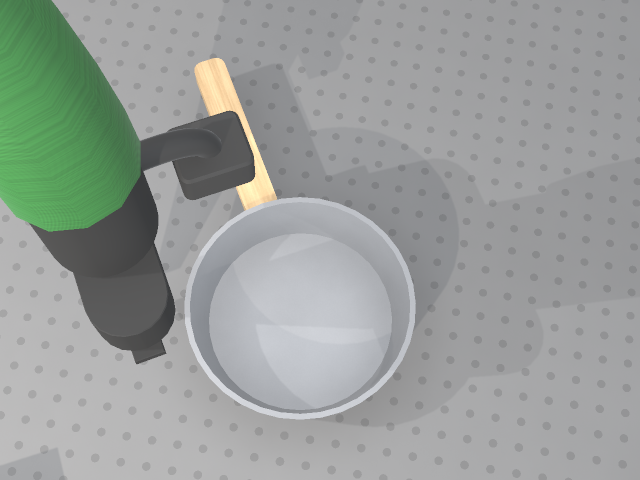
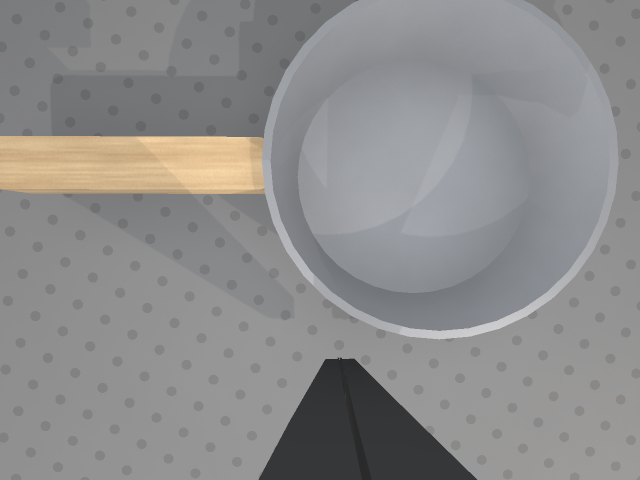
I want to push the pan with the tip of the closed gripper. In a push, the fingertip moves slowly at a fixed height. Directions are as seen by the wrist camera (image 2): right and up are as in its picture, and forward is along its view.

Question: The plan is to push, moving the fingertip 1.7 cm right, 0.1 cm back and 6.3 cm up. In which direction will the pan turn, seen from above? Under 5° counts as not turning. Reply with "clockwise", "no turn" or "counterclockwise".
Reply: no turn
